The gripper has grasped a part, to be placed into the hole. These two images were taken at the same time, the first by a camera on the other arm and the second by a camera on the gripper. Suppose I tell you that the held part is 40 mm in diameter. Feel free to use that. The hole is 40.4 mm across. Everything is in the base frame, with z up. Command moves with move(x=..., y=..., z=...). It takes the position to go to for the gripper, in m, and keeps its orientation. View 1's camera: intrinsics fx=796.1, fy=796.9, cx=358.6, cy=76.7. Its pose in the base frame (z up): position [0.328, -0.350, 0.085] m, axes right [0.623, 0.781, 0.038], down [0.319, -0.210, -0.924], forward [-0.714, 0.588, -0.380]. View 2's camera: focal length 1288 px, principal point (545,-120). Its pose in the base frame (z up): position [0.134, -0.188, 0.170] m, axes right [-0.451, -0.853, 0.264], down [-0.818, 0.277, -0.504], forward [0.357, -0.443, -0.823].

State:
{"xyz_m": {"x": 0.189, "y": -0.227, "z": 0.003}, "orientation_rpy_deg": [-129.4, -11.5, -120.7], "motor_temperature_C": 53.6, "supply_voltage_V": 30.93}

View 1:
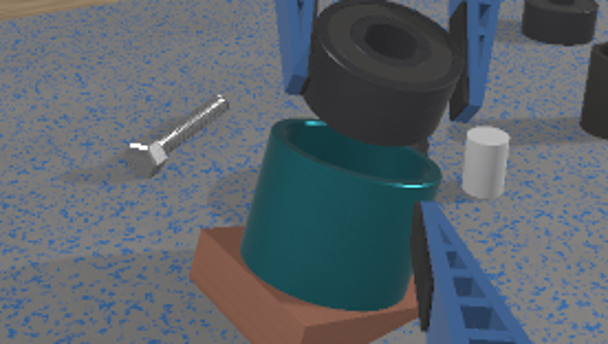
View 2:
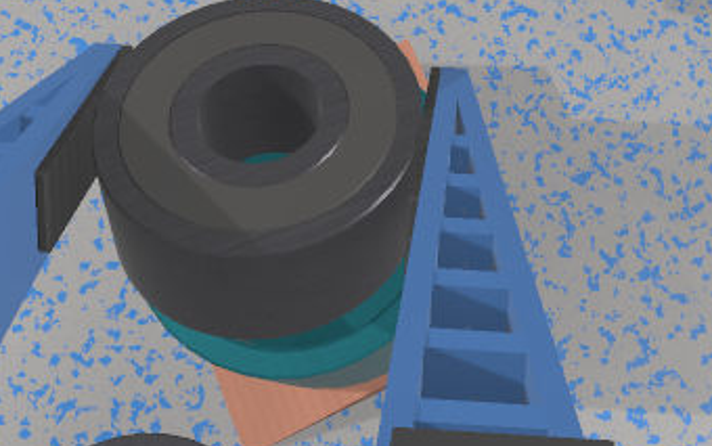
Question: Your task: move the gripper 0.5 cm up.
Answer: move(x=0.189, y=-0.227, z=0.008)
